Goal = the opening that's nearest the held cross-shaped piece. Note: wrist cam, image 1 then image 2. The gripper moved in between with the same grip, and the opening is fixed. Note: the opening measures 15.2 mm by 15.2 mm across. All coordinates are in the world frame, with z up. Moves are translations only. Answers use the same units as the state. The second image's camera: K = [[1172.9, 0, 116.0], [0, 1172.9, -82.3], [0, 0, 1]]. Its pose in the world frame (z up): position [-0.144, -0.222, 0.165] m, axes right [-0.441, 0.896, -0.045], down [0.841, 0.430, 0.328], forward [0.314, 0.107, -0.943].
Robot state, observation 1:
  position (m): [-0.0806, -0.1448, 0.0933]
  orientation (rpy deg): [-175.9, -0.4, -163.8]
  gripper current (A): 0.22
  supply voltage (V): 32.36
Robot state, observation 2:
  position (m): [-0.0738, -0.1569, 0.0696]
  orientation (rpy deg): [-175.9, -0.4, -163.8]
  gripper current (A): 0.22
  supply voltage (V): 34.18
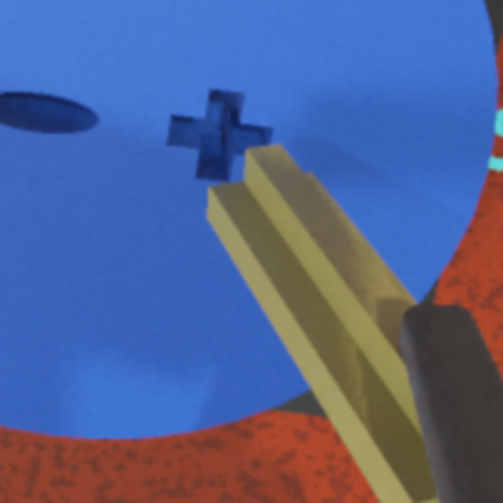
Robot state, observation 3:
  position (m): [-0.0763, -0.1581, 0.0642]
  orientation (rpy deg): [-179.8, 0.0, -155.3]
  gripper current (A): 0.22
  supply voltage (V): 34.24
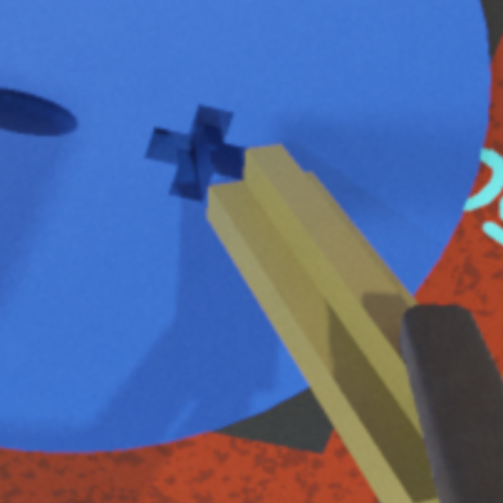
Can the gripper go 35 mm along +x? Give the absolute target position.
[-0.0413, -0.1581, 0.0642]
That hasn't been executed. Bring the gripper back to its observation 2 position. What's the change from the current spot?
[0.0025, 0.0012, 0.0054]
